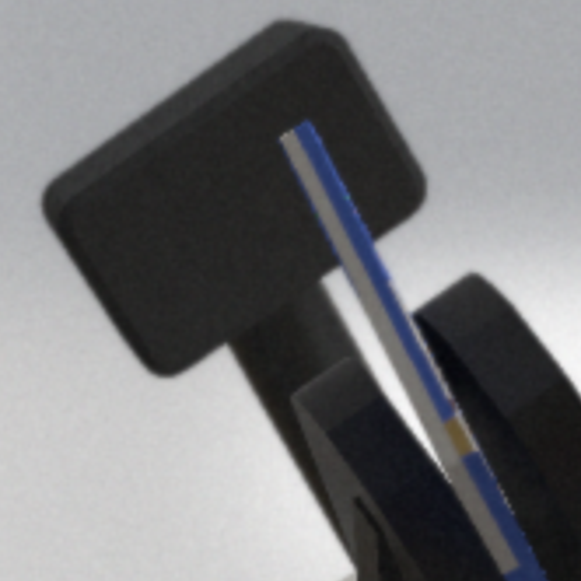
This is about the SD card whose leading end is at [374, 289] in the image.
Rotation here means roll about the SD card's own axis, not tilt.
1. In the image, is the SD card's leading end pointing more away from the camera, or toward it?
toward
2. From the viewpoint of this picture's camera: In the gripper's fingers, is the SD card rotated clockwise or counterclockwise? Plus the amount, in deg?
9° clockwise
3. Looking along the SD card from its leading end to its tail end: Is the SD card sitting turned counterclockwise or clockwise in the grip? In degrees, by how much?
9° clockwise
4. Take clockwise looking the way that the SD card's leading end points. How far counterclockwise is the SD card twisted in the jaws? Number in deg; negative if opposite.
9
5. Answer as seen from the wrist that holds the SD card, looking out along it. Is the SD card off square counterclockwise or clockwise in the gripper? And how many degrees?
9° counterclockwise
